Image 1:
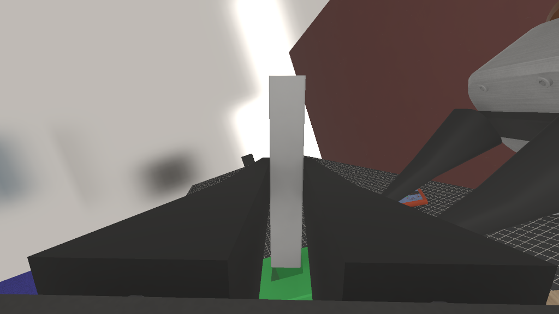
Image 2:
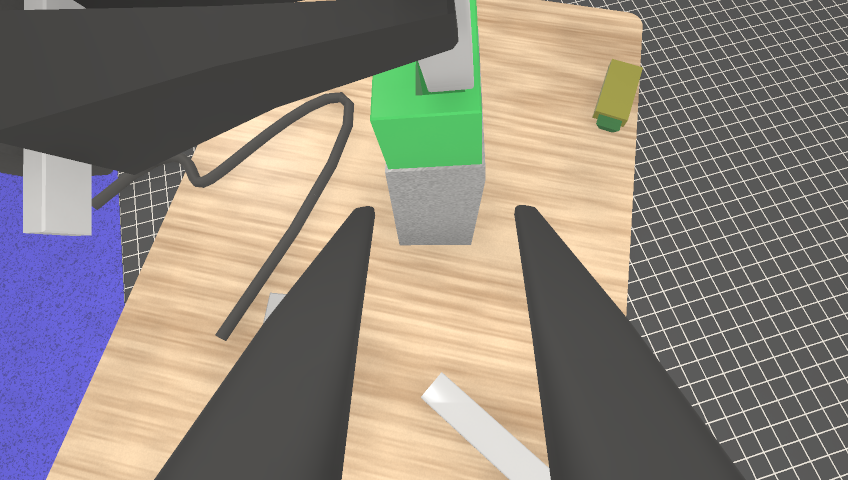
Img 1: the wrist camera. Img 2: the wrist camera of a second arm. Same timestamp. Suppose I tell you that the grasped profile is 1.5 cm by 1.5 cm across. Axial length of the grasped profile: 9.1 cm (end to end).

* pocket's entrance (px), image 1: (287, 266)
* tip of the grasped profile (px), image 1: (285, 258)
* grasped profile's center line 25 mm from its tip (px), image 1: (286, 214)
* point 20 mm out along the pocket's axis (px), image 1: (274, 233)
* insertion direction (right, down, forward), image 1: [0.32, 0.92, 0.23]
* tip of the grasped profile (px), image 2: (450, 67)
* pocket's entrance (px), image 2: (439, 73)
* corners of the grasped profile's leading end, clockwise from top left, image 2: (426, 47), (472, 42), (474, 88), (427, 92)
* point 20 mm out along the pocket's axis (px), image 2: (434, 25)
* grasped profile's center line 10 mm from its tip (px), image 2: (447, 54)
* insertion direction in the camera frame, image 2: [0.12, 0.36, 0.93]
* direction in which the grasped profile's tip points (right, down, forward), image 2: [0.13, 0.04, 0.99]
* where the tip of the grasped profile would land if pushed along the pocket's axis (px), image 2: (450, 73)
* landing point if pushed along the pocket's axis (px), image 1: (287, 262)

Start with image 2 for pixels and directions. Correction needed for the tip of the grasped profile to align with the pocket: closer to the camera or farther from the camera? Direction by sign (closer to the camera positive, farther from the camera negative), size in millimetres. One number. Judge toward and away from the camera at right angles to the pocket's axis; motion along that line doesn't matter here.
-0.5

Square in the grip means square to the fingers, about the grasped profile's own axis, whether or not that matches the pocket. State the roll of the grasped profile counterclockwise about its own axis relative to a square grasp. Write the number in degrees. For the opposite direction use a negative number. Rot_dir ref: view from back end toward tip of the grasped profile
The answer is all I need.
0

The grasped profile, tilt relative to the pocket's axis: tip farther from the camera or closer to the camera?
farther

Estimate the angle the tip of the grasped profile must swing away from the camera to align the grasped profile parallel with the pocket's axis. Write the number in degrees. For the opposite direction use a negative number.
-18

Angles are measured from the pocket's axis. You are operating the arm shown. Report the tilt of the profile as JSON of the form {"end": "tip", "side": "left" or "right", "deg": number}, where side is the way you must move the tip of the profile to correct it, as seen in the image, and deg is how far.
{"end": "tip", "side": "left", "deg": 3}

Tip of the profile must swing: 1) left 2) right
1

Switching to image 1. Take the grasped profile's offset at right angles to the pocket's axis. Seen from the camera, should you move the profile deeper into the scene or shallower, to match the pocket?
Shallower

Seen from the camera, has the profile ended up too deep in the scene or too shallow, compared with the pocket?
Too deep

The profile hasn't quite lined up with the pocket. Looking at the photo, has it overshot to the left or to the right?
It has overshot to the right.

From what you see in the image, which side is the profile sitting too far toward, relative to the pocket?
The right
